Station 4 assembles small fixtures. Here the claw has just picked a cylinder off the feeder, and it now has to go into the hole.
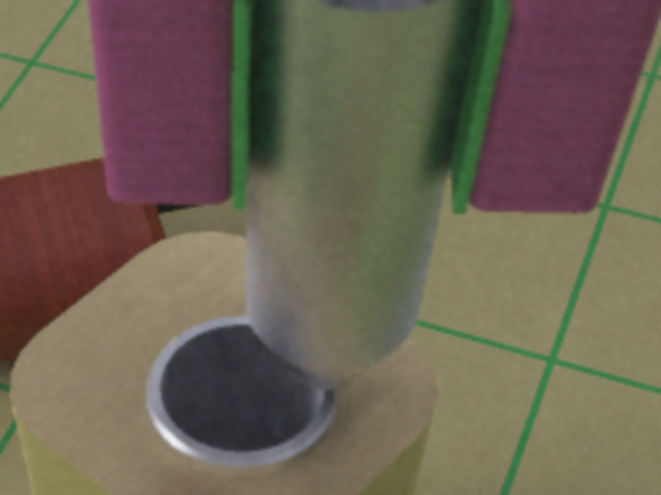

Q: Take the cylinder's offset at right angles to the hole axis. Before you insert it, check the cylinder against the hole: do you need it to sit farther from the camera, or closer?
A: Closer
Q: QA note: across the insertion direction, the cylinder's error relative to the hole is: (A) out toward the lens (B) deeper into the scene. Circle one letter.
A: B
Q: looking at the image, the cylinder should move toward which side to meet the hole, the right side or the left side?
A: the left side
